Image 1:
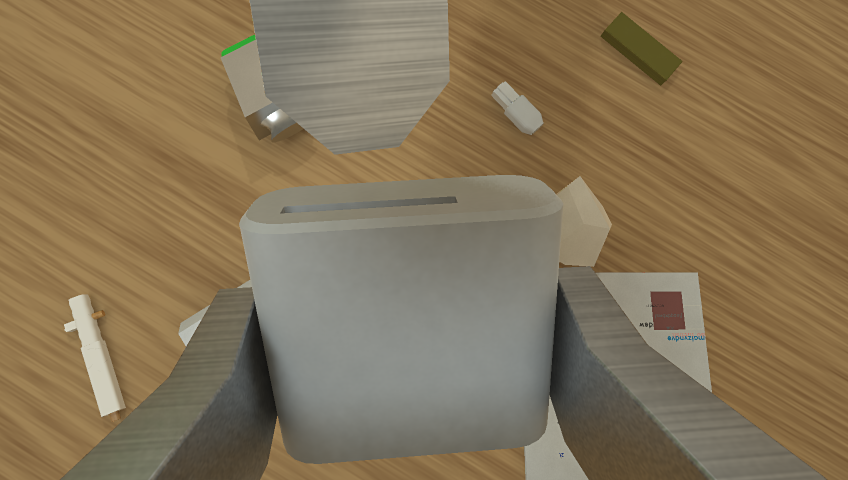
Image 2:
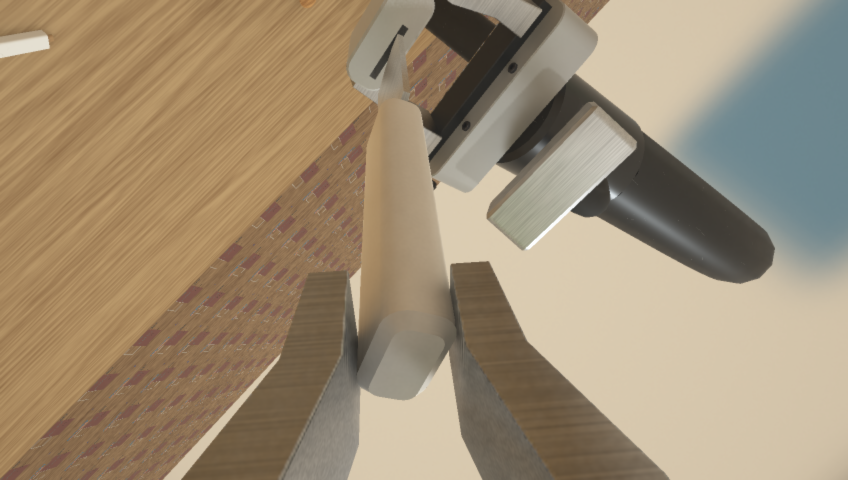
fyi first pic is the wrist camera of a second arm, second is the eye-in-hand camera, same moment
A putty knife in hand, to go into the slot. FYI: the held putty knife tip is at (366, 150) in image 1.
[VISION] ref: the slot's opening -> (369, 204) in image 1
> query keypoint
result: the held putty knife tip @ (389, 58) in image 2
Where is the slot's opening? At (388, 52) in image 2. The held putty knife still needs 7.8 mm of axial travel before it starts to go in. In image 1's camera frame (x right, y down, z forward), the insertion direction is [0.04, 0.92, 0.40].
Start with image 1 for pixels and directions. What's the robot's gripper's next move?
Twist the putty knife 15° clockwise, as seen from its rear end. Then push it straight in.
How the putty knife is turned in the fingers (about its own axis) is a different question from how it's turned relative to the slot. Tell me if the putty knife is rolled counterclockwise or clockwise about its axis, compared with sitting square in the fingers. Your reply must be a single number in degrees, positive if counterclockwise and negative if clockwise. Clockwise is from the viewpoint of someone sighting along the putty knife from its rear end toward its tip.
-22
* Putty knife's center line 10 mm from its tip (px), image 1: (359, 71)
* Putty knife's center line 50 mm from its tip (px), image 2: (392, 110)
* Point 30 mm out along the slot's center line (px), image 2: (390, 78)
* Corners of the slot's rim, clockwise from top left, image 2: (402, 24), (408, 28), (375, 79), (369, 75)
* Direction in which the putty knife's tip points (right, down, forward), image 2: [-0.07, -0.60, 0.79]
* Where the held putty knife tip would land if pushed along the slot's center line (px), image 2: (389, 52)
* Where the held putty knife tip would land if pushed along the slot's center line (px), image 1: (371, 205)
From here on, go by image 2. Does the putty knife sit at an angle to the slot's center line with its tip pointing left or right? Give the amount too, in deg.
0°
